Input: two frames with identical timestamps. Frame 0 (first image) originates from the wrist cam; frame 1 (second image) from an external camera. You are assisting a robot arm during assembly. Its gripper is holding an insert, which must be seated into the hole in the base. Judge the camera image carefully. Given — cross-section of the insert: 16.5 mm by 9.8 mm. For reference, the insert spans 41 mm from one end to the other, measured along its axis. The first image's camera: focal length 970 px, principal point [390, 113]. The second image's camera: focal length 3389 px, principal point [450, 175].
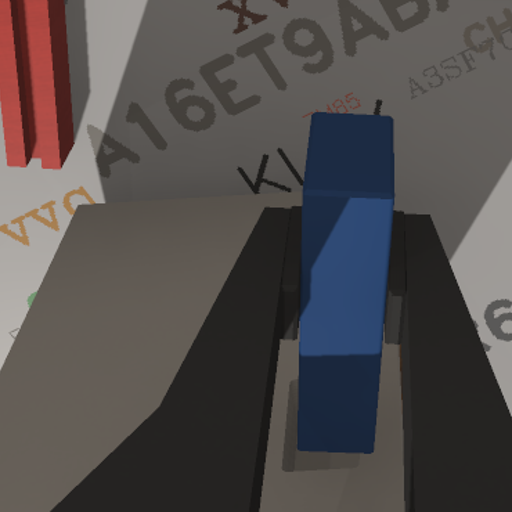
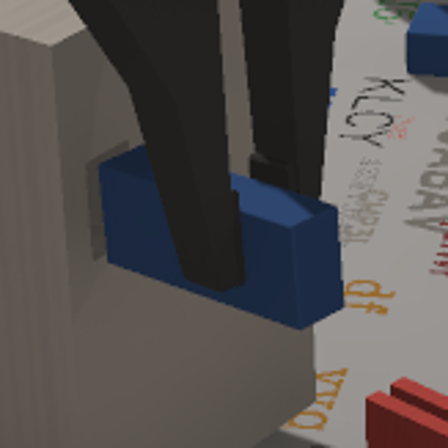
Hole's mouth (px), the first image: [322, 421]
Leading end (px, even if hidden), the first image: [337, 404]
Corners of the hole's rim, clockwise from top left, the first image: [289, 379], [359, 375], [359, 467], [281, 472]
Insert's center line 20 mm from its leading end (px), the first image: [343, 291]
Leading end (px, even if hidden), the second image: [124, 203]
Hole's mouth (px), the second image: [110, 200]
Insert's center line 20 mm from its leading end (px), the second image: [217, 234]
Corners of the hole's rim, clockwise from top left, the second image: [85, 163], [128, 138], [135, 236], [92, 262]
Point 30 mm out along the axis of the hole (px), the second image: [266, 250]
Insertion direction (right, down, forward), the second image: [-0.82, -0.24, 0.51]
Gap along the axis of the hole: 5.0 mm
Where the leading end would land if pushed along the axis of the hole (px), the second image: [99, 195]
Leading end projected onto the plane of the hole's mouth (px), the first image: [340, 431]
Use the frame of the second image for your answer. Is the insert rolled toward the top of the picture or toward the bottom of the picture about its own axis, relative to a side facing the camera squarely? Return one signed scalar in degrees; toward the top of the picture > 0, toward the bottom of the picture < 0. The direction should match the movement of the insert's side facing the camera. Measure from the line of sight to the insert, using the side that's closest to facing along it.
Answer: -33
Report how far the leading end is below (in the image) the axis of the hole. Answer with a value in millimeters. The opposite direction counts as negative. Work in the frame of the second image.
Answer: -0.3
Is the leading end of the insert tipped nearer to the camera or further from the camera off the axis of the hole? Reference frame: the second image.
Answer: Further
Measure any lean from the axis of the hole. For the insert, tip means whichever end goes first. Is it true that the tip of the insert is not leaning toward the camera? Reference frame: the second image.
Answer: Yes
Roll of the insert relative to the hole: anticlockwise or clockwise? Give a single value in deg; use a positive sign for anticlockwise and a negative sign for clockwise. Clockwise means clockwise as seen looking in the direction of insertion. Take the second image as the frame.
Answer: -1
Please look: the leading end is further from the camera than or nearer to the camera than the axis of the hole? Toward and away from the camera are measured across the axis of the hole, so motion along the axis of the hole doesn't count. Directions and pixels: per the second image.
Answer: Nearer
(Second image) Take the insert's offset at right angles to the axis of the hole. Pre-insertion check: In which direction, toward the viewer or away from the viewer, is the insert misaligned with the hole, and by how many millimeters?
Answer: Toward the viewer, 3.2 mm
